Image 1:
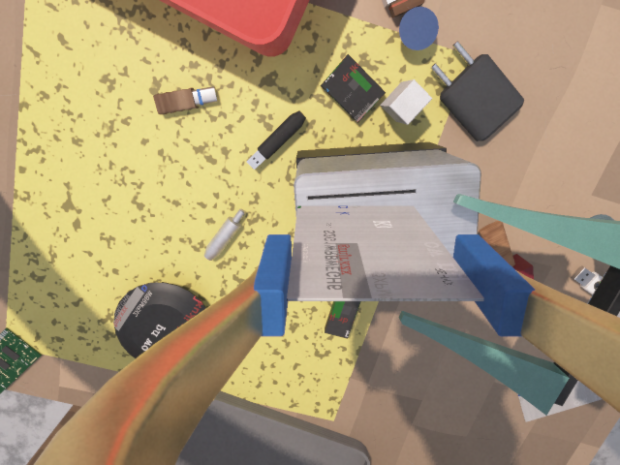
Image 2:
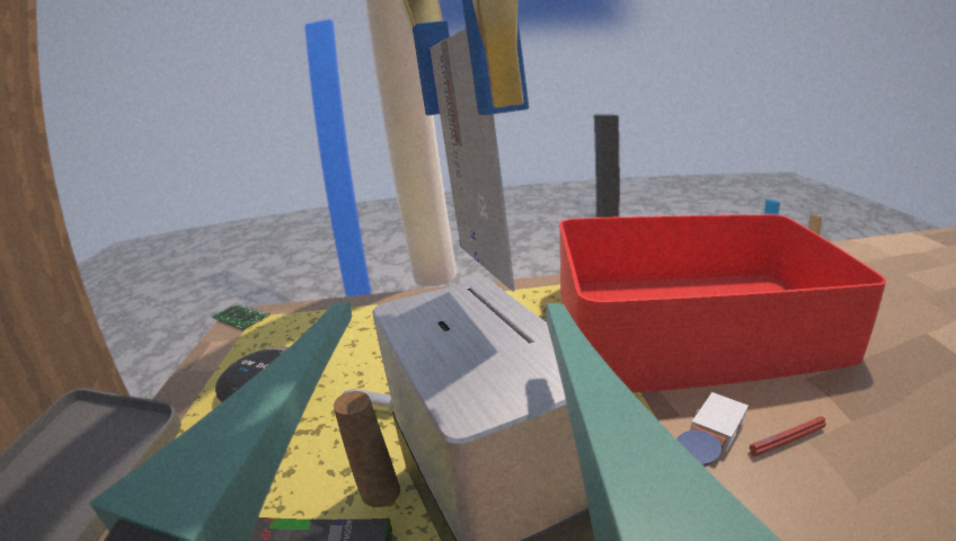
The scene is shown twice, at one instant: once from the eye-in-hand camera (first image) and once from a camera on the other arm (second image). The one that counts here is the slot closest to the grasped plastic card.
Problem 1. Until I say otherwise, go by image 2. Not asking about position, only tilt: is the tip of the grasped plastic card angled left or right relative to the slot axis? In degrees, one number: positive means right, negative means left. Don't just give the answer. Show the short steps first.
Tip at (484, 266)
50 mm back along its center line: (465, 136)
If it were straight, that would be at (472, 135)
The difference has a component of 7.4 px left
At about 2.84 px/mm, that's 7.4 / 2.84 = 2.6 mm
Its rear end leans asin(2.6 / 50) = 3° that way, so its tip points right
=> 3

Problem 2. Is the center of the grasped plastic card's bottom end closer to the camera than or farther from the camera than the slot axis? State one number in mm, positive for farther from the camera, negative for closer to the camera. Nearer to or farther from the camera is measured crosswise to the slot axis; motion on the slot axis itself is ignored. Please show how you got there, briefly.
Image 2: tip at (484, 266), slot at (495, 311)
Image 1: tip at (355, 206), slot at (361, 194)
Let g be the gap along the axis, d the offset away from image 2's camera, and s the offset to the right in image 2
s ≈ -3.2 mm
In image 2 it looks 17.4 mm out along the axis: 0.89 g + 0.46 d = 17.4
In image 1 it looks 3.5 mm out along the axis: 0.25 g - 0.74 d - 0.63 s = 3.5
Solving: g = 17.5 mm, d = 3.9 mm
=> 3.9

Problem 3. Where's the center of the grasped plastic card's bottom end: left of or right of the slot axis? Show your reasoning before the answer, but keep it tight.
Tip at (484, 266), slot at (495, 311)
Gap along the axis ≈ 17.6 mm
Pushed straight in, it lands at (487, 307)
Its miss has a component of 8.1 px left
Scale that way ≈ 2.53 px/mm
Offset = 8.1 / 2.53 = 3.2 mm
=> Left

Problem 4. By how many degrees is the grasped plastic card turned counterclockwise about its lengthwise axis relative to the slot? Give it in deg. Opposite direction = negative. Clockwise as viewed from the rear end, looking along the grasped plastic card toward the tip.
-4

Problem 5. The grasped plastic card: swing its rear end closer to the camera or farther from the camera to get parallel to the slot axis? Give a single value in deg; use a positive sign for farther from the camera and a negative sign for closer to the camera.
1
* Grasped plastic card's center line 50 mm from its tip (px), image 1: (368, 248)
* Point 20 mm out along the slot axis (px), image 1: (366, 204)
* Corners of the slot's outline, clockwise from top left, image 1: (309, 196), (414, 190), (414, 193), (309, 199)
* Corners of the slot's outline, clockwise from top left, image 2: (467, 288), (470, 287), (532, 340), (528, 341)
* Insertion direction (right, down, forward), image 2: [0.08, 0.92, 0.37]
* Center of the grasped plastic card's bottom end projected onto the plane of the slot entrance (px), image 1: (352, 198)
